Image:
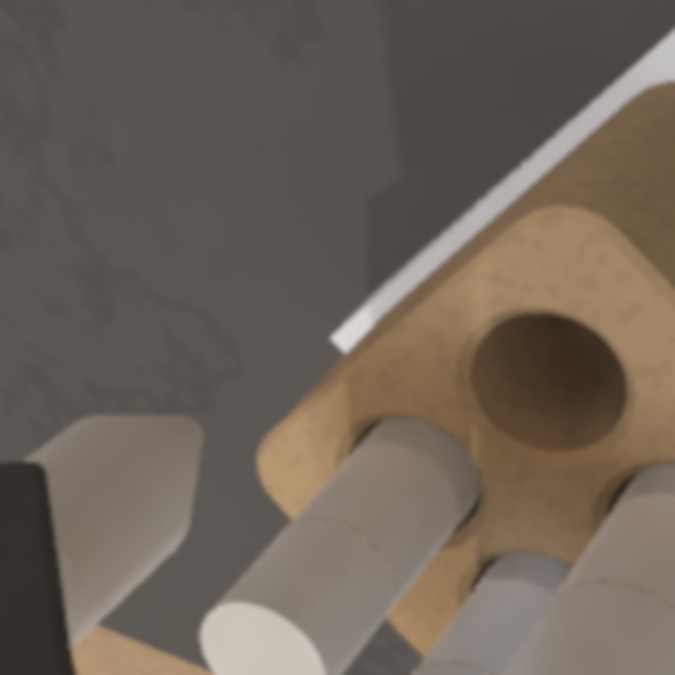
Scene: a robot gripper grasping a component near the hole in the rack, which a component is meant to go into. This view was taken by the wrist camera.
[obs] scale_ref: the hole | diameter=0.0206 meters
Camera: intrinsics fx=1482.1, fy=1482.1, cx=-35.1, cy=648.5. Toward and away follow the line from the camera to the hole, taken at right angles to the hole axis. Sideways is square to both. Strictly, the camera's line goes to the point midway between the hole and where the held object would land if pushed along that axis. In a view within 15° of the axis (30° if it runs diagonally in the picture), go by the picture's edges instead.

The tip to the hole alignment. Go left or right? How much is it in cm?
2.92 cm right
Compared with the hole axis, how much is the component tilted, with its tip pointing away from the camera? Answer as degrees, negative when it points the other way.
+9
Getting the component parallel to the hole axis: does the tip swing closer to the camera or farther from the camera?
Closer
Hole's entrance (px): [542, 389]
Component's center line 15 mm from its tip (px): [124, 485]
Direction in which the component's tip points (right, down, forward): [0.56, -0.49, 0.67]
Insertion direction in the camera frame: [0.60, -0.59, 0.54]
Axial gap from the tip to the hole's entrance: 4.28 cm
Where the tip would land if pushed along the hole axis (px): [349, 273]
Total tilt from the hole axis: 9 degrees
